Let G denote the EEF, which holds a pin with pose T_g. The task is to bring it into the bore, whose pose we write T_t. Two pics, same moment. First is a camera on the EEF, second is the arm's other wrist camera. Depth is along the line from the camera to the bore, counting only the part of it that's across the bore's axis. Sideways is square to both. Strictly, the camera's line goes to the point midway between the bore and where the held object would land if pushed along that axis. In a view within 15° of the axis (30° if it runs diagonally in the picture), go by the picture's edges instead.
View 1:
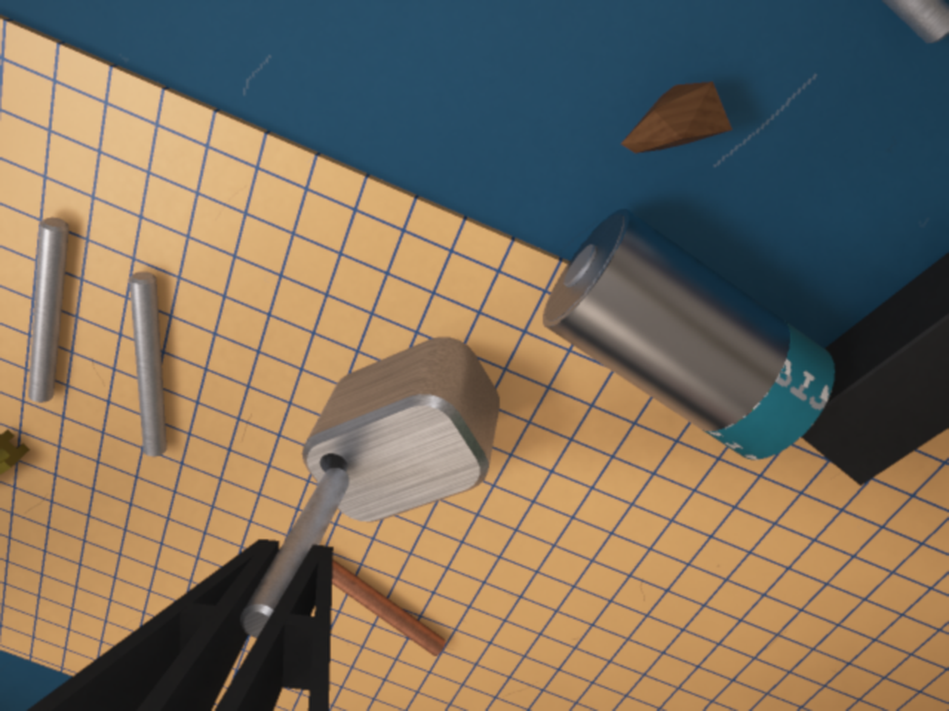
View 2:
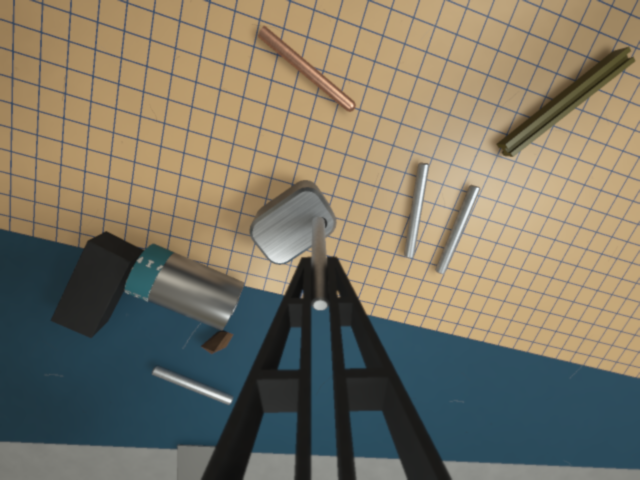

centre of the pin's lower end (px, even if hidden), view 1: [336, 479]
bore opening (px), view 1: [333, 464]
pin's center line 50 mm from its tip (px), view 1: [279, 585]
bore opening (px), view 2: [320, 223]
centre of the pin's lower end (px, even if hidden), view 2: [318, 221]
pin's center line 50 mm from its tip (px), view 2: [319, 283]
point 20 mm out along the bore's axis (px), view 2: [323, 234]
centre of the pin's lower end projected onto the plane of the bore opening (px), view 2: [317, 220]
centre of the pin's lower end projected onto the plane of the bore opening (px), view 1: [339, 472]

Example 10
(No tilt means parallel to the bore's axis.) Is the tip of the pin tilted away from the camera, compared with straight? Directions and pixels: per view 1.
Yes

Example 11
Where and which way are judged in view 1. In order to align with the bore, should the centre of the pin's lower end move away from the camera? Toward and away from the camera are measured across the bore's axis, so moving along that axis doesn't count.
no

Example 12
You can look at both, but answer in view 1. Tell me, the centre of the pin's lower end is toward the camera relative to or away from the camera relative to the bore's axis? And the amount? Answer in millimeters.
away, 1.5 mm

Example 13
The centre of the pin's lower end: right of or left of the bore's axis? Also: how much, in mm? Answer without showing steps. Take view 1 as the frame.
right, 2.3 mm

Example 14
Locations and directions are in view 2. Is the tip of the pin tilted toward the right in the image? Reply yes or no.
yes

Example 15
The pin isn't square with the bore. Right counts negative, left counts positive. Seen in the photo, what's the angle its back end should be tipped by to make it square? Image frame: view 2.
-7.2°

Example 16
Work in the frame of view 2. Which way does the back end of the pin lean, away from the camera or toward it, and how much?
Away from the camera, 14.8 degrees.

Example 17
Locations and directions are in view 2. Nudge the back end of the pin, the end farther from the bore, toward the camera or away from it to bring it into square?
Toward the camera
